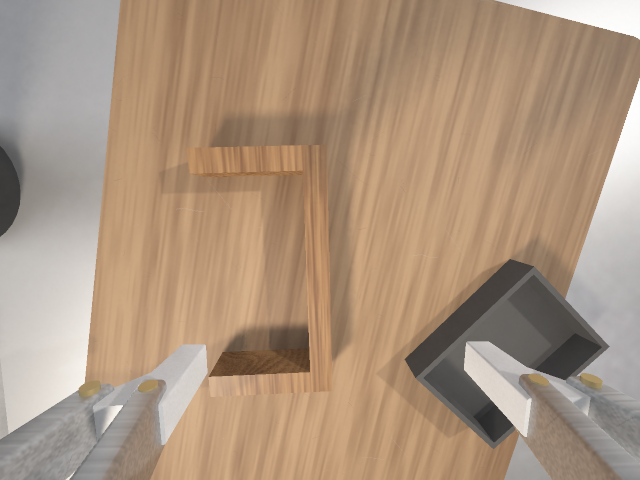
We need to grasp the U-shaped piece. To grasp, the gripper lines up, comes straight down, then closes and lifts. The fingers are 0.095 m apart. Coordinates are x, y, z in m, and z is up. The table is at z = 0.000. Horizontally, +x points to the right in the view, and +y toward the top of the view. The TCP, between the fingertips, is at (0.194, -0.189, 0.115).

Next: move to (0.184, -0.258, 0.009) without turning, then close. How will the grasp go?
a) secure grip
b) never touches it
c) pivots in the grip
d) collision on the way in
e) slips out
d

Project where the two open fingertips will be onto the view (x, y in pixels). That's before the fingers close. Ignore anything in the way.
(249, 365) and (372, 363)

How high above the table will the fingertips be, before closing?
0.009 m

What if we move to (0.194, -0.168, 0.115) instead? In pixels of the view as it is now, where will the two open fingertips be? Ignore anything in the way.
(203, 305) and (469, 303)

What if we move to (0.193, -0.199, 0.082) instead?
(231, 341) and (426, 339)

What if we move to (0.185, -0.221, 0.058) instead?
(229, 356) and (393, 354)

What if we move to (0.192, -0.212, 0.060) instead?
(240, 343) and (407, 341)
